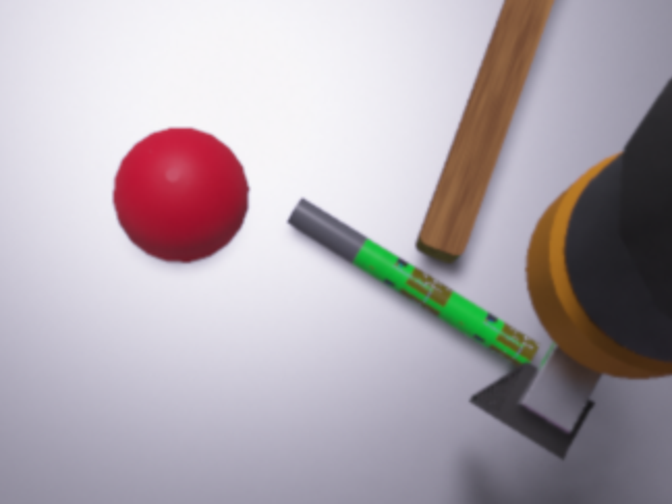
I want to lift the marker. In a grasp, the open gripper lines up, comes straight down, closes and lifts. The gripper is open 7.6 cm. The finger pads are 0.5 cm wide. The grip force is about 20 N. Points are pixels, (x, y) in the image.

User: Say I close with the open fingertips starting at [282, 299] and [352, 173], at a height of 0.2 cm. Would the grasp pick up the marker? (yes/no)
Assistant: yes
